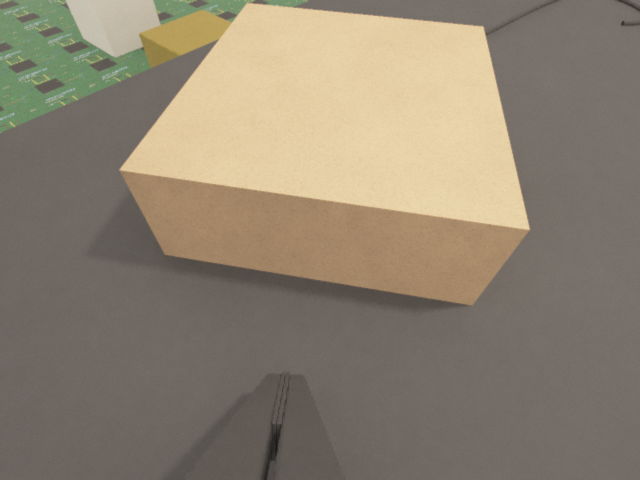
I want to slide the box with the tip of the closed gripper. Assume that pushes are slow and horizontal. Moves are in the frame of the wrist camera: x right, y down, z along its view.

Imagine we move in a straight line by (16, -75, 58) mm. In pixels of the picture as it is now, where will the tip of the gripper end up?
(327, 196)

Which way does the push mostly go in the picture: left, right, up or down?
up

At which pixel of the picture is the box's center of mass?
(340, 128)

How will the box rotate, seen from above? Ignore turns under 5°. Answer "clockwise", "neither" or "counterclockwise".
neither

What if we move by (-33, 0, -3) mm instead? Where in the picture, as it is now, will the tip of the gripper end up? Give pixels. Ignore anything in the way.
(188, 391)
